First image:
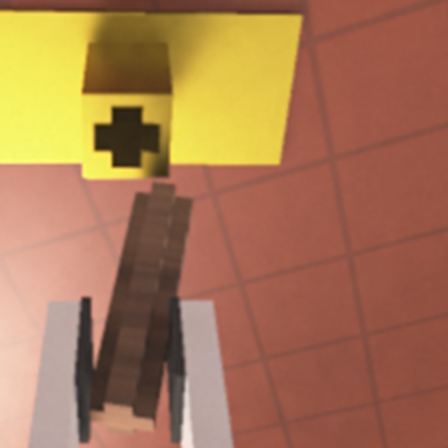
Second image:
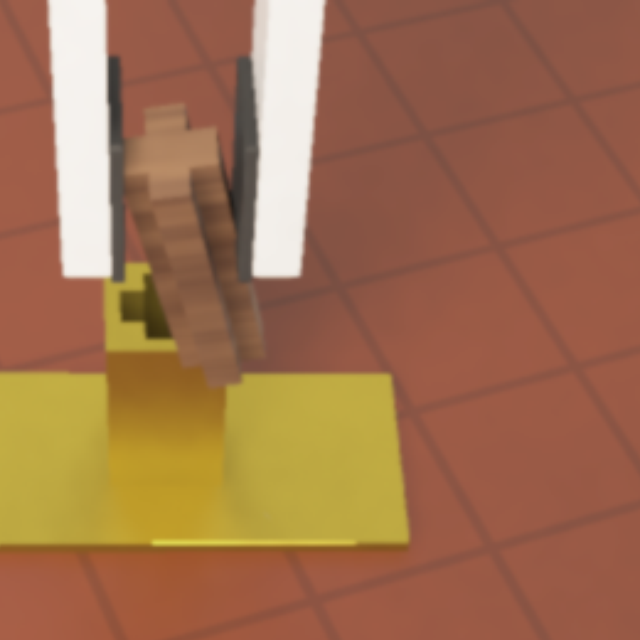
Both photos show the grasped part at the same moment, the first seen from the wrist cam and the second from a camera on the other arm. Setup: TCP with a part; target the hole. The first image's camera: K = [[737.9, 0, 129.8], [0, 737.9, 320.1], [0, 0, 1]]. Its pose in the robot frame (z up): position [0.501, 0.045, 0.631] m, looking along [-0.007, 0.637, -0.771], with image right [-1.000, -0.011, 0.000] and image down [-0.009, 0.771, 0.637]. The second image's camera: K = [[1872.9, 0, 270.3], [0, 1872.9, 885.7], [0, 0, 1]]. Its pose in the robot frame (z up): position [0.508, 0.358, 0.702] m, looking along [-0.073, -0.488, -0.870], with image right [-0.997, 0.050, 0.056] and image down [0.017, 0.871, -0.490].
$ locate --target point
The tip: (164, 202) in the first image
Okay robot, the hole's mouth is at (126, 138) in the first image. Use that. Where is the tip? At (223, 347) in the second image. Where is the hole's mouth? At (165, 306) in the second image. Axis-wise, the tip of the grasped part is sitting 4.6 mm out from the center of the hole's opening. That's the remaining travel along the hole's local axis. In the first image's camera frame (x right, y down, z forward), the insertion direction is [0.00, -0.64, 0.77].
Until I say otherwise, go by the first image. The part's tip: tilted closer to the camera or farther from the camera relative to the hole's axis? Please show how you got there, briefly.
If it were straight, the part would be seen about 31° from end-on
It's seen about 49° from end-on
Its back end leans 49 - 31 = 18° farther from the camera, so its tip points closer to the camera
Final answer: closer

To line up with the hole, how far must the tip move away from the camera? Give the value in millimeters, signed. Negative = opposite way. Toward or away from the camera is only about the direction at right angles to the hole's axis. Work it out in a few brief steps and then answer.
The first image: tip at (164, 202), hole at (126, 138)
The second image: tip at (223, 347), hole at (165, 306)
Let g be the gap along the axis, d the offset away from the first image's camera, and s the offset to the right in the first image
s ≈ 8.1 mm
In the first image it looks 14.6 mm out along the axis: 0.43 g + 0.9 d - 0.05 s = 14.6
In the second image it looks -6.1 mm out along the axis: 0.73 g - 0.69 d + 0.06 s = -6.1
Solving: g = 4.6 mm, d = 14.5 mm
Final answer: -14.5

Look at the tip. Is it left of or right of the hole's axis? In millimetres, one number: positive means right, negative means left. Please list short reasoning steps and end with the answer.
Tip at (164, 202), hole at (126, 138)
Gap along the axis ≈ 4.6 mm
Pushed straight in, it lands at (163, 192)
Its miss has a component of 34.9 px right
Scale that way ≈ 4.29 px/mm
Offset = 34.9 / 4.29 = 8.1 mm
Final answer: 8.1

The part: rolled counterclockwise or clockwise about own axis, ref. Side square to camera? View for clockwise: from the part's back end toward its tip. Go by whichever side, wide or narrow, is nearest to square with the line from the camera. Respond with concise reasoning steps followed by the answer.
Across its tip, its midline runs from (135, 199) to (192, 206)
Square to the camera, that would run from (136, 196) to (192, 208)
So it's rolled about 7° counterclockwise
Final answer: counterclockwise
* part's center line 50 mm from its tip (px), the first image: (125, 391)
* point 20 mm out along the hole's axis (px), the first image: (126, 181)
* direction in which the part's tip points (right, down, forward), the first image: [0.18, -0.84, 0.52]
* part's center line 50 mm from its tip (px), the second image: (174, 178)
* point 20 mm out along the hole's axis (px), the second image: (166, 210)
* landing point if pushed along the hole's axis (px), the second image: (222, 368)

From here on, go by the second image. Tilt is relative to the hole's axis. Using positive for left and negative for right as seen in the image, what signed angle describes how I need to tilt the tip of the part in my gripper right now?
9°

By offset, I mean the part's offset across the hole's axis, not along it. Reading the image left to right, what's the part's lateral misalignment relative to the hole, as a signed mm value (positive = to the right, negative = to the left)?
+9.6 mm

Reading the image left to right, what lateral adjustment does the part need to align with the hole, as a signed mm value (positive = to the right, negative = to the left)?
-9.6 mm
